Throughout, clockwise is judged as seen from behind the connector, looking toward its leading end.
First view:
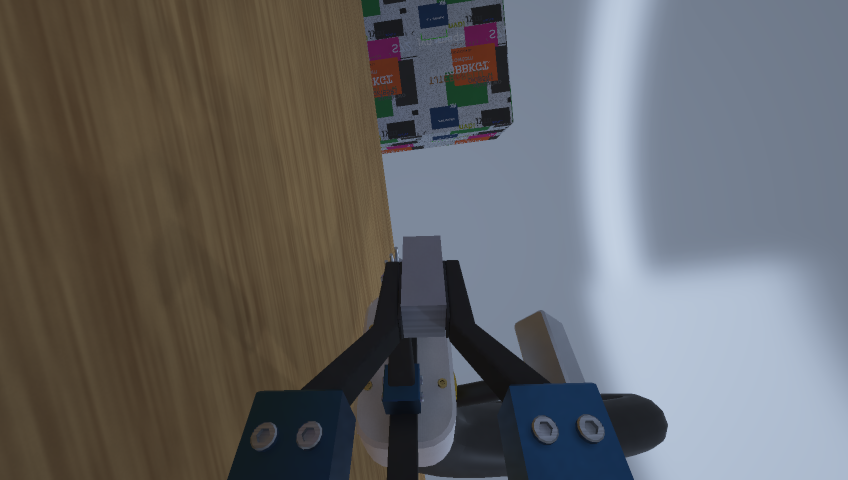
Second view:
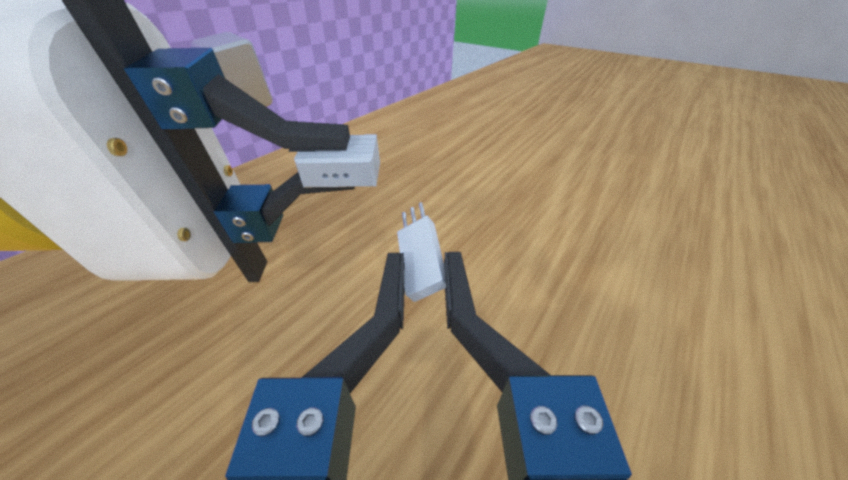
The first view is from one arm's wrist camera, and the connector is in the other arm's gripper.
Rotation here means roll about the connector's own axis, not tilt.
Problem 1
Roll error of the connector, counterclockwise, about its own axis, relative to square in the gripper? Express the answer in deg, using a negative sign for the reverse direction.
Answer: 29
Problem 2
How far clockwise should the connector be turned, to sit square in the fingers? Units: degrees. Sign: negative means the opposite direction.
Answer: 29
